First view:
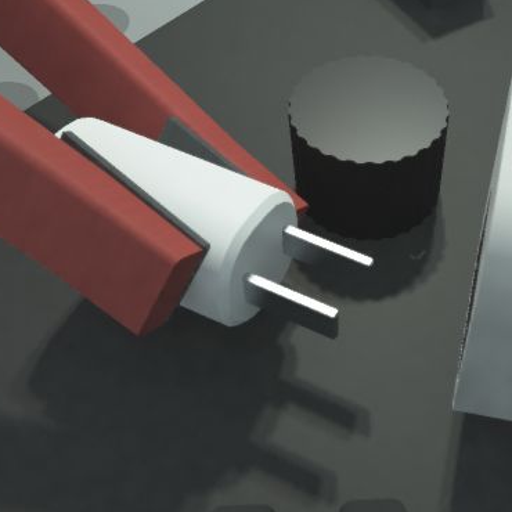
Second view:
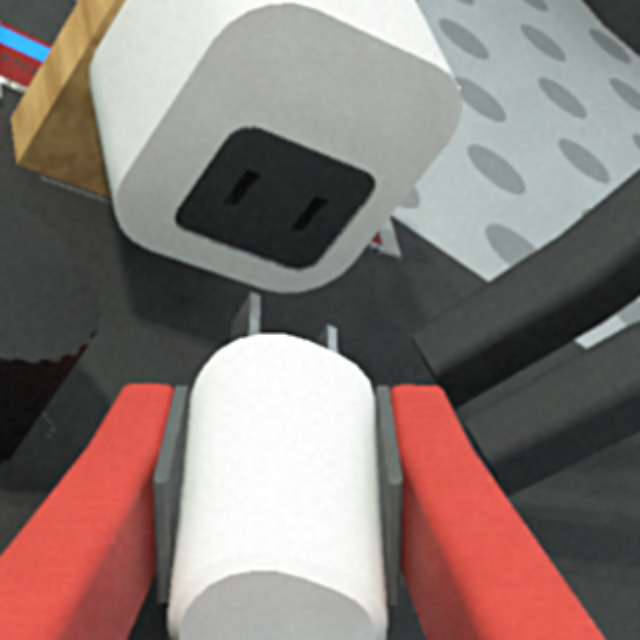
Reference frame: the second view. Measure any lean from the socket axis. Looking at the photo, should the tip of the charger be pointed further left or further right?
It should be pointed further left.
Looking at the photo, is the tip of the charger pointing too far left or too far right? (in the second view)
It's pointing too far right.
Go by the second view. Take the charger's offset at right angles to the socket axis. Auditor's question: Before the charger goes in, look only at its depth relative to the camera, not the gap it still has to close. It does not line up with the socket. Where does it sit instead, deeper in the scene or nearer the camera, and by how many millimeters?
Deeper in the scene, 6.6 mm
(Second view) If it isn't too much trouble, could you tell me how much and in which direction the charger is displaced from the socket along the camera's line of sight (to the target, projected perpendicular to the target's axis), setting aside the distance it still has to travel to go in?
6.6 mm away from the camera
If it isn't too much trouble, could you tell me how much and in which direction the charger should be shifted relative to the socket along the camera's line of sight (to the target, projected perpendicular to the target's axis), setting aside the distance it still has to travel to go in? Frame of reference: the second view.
6.6 mm toward the camera
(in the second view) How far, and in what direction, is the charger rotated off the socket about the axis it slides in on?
5 degrees counterclockwise
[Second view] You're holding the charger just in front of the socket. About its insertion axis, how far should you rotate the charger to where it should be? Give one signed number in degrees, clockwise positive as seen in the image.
+5°
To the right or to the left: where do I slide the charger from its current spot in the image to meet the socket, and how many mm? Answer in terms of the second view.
To the right, 4.3 mm
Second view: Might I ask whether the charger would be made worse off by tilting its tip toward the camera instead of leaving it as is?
No
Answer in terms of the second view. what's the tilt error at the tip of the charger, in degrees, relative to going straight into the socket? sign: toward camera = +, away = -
-10°
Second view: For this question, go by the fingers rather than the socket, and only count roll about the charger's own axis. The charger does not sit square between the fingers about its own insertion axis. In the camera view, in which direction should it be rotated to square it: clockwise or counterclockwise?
Counterclockwise
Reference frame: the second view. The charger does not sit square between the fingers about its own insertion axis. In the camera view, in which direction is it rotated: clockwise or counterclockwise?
Clockwise
